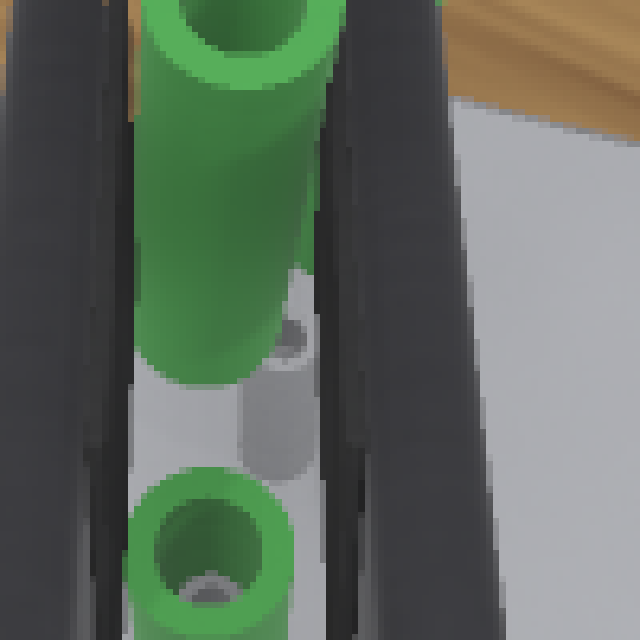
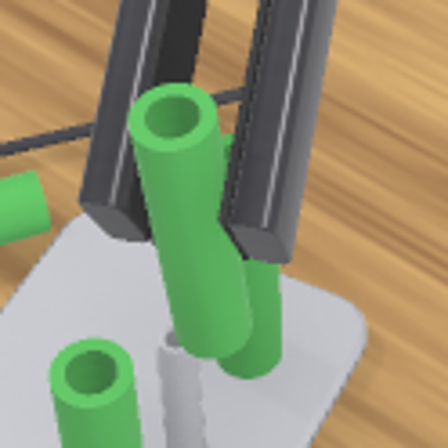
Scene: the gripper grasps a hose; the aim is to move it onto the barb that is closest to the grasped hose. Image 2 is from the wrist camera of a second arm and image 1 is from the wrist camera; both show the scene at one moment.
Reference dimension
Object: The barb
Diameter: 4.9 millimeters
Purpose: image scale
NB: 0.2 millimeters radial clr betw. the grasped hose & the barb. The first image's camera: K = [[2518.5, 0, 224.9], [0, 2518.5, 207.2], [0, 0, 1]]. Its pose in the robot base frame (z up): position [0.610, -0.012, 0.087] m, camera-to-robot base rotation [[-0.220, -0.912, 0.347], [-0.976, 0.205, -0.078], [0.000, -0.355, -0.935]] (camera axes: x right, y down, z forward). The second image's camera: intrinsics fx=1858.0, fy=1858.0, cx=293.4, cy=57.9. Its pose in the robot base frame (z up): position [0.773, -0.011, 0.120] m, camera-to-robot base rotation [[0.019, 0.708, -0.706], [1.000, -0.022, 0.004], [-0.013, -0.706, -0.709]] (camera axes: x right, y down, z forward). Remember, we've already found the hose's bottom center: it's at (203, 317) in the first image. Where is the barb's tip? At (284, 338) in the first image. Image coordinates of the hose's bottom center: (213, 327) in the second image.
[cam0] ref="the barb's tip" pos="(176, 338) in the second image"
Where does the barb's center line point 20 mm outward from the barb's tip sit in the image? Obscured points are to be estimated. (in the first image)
(293, 211)

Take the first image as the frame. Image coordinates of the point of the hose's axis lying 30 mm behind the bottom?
(235, 59)

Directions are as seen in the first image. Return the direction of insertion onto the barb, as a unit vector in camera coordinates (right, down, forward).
[0.00, 0.36, 0.93]

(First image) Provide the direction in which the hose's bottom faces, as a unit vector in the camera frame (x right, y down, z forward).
[-0.05, 0.41, 0.91]

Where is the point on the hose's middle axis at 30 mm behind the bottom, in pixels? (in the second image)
(179, 153)

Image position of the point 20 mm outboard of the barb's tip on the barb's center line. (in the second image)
(164, 221)

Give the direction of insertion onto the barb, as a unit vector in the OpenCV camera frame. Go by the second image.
[0.01, 0.71, 0.71]

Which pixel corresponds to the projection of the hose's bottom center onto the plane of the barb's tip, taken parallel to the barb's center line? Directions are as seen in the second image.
(215, 346)

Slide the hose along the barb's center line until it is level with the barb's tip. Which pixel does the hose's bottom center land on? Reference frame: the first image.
(204, 336)

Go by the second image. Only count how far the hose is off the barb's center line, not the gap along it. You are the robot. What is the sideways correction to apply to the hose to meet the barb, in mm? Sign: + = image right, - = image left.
-4.2 mm

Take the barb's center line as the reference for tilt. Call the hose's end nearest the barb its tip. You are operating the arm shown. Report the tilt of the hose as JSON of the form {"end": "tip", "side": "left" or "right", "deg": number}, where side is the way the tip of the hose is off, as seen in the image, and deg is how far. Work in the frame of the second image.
{"end": "tip", "side": "right", "deg": 4}

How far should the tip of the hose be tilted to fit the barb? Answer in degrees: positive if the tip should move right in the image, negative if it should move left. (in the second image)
-4°

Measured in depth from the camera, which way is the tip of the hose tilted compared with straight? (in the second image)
Away from the camera

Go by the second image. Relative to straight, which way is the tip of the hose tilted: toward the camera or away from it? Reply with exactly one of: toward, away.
away

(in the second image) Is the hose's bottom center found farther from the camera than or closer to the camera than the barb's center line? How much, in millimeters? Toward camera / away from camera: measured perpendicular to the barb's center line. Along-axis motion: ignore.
closer, 1.5 mm

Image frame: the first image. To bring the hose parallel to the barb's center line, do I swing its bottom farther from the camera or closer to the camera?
farther
